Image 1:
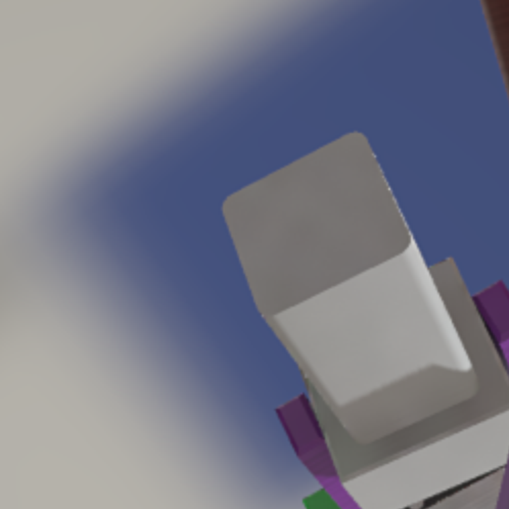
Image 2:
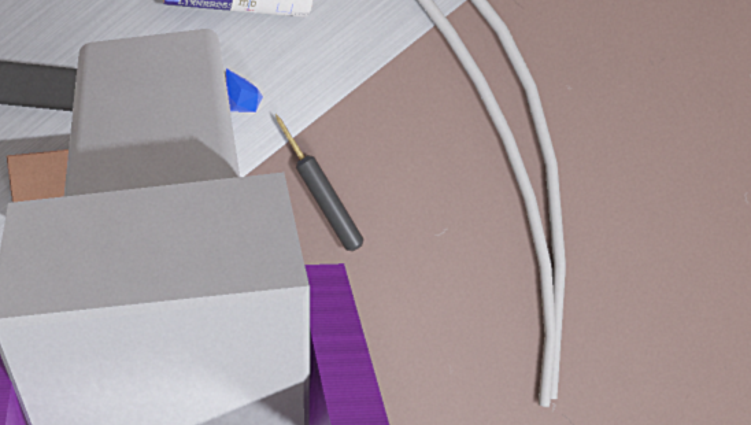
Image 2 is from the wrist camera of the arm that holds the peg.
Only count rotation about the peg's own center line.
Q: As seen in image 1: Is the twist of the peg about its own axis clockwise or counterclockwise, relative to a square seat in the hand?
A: clockwise
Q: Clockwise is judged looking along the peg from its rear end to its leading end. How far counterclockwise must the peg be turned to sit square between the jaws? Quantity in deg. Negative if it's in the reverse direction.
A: -6
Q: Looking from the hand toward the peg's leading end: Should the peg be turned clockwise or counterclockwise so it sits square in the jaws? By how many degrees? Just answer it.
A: 6 degrees clockwise
